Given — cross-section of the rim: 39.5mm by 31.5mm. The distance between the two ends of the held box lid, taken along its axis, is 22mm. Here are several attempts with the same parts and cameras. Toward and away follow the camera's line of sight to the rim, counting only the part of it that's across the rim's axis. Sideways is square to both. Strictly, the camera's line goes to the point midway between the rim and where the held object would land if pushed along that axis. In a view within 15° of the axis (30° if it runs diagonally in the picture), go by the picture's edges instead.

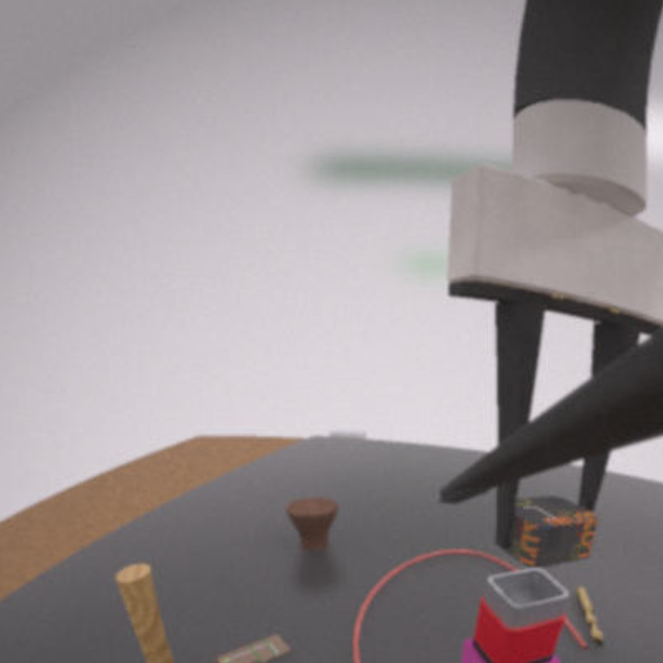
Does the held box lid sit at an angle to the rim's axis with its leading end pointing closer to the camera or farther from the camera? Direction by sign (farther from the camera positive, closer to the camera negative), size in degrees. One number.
-3
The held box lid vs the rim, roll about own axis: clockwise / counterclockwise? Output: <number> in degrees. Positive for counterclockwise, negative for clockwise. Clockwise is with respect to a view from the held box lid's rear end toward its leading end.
+2
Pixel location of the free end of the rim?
(528, 586)

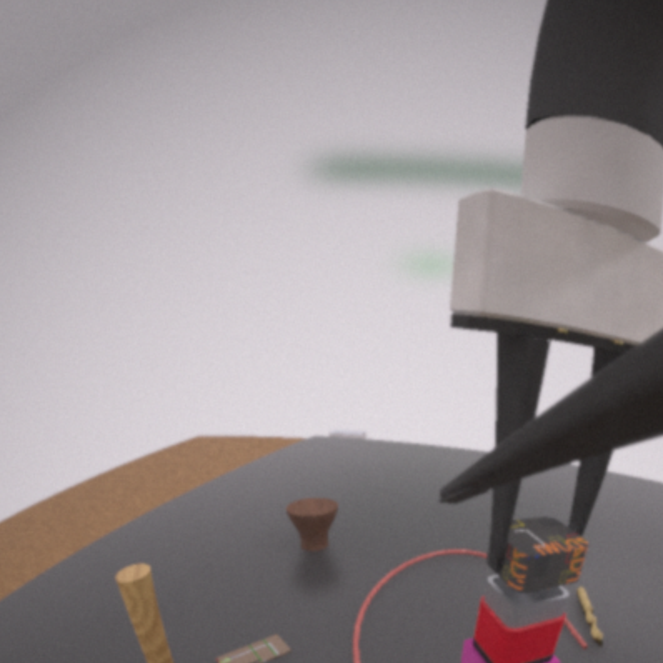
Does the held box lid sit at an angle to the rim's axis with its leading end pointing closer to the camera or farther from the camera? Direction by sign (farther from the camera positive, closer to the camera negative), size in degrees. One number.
0
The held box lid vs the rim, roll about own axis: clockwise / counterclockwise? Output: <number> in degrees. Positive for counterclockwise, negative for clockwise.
0
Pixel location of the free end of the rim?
(528, 586)

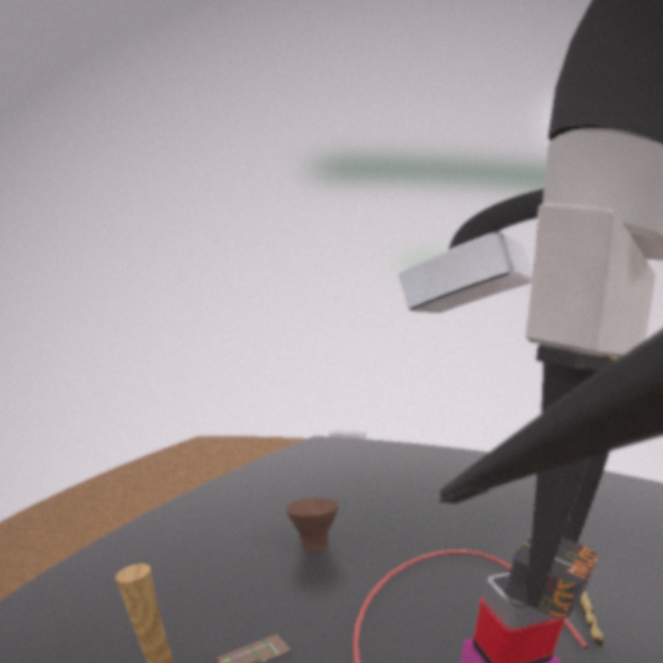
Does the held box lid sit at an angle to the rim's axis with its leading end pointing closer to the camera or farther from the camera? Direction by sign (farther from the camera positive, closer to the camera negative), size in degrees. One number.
0
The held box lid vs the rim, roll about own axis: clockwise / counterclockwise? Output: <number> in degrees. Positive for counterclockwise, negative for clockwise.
+32
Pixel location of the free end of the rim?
(528, 586)

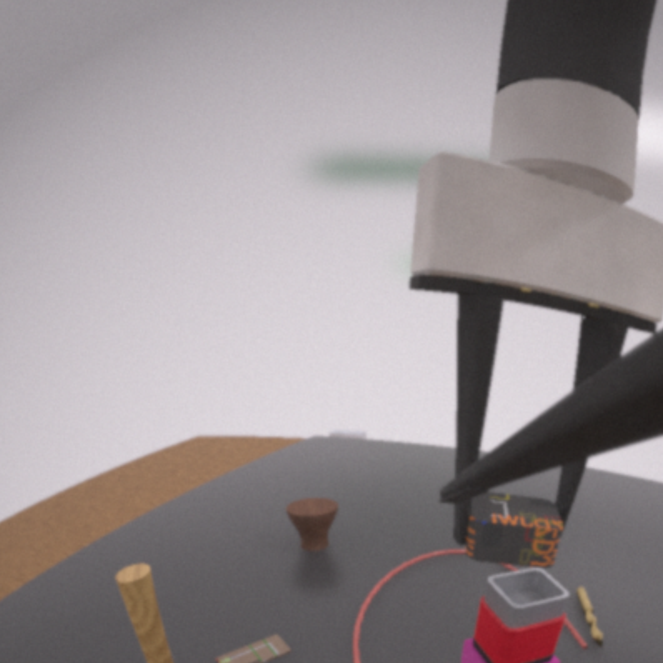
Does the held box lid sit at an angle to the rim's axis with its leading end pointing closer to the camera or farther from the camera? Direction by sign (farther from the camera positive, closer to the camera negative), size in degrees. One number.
+1
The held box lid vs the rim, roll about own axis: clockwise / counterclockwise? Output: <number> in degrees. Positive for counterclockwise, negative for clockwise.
-30
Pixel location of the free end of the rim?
(528, 586)

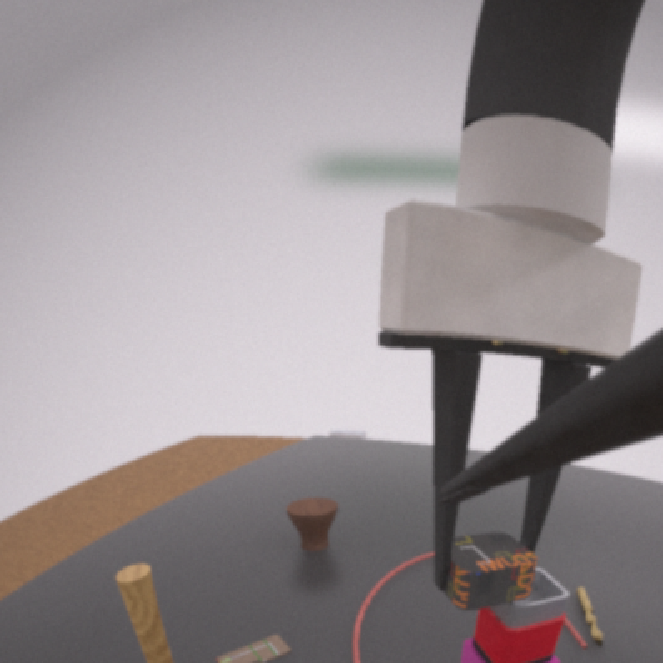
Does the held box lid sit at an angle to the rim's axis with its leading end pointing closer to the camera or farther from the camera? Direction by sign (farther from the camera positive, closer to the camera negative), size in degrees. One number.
-2
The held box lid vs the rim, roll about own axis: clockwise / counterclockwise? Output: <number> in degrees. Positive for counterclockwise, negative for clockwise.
0
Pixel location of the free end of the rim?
(528, 586)

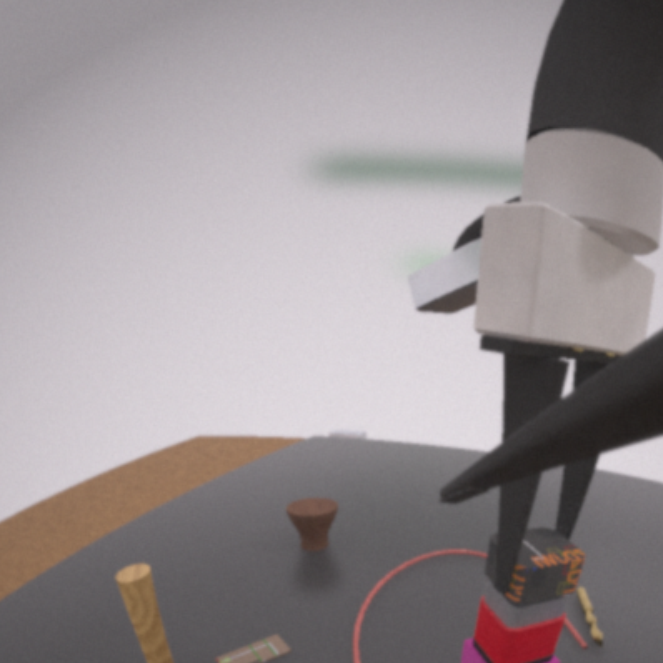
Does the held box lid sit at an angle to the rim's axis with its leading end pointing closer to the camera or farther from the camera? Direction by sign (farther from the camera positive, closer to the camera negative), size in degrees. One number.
0
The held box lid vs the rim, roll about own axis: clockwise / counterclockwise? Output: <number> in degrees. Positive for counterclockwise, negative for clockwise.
0
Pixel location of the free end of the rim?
(528, 586)

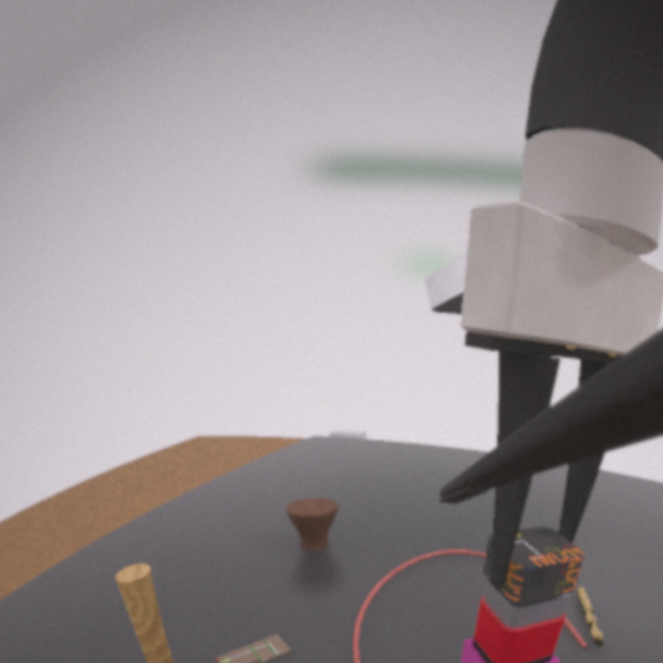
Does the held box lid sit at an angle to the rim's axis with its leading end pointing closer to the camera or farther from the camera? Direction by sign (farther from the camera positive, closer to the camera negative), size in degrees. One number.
0
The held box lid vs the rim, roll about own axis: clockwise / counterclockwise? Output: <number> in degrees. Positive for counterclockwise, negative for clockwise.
0
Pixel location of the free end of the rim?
(528, 586)

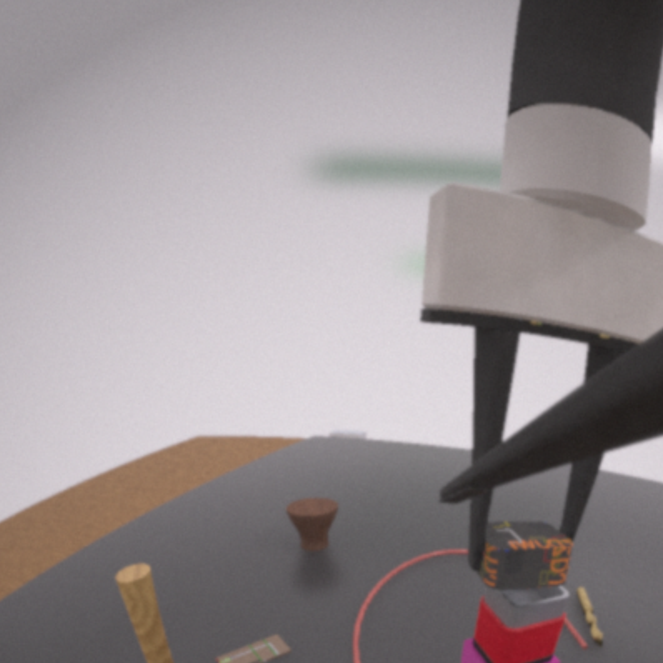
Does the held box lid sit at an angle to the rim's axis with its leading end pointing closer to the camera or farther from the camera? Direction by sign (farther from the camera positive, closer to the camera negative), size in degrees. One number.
-5
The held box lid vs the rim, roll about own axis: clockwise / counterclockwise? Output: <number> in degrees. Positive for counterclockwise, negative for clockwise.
-13
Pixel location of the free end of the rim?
(528, 586)
